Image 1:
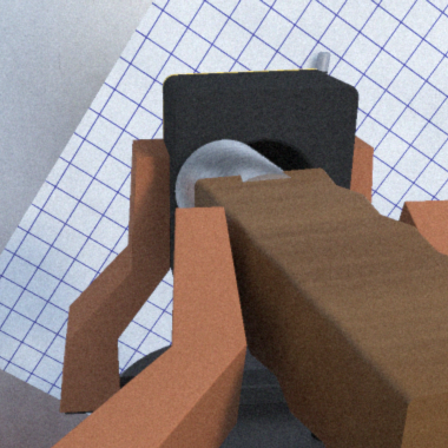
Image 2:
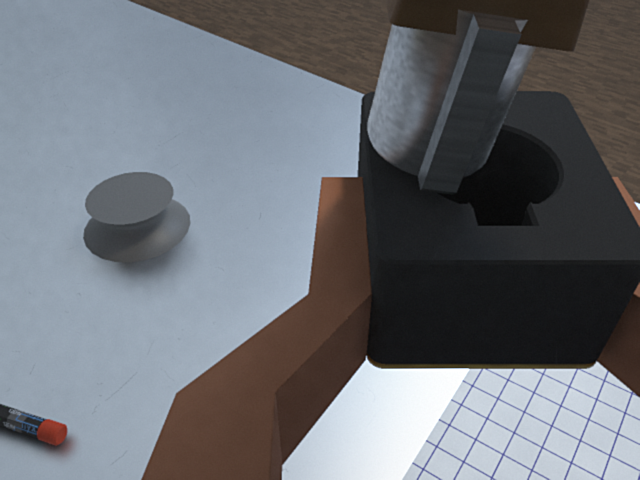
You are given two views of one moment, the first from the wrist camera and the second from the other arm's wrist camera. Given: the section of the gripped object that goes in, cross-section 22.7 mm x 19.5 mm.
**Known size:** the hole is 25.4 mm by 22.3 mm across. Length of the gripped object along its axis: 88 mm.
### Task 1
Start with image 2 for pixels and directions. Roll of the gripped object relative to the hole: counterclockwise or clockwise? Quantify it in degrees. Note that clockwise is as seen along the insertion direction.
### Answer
0 degrees
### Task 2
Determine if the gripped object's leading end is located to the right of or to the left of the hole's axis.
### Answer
Left
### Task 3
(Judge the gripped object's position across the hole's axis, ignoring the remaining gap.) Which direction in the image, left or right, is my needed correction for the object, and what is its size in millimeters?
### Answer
Right, 9.8 mm
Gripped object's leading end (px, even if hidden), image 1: (220, 185)
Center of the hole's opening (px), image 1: (262, 194)
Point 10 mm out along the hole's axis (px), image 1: (273, 208)
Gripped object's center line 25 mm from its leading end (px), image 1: (264, 227)
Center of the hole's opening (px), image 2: (486, 162)
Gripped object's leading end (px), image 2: (426, 141)
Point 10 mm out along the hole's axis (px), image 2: (499, 106)
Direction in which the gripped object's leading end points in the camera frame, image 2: [-0.15, 0.69, 0.71]
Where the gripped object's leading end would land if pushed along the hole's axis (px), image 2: (425, 151)
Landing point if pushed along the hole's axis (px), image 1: (218, 183)
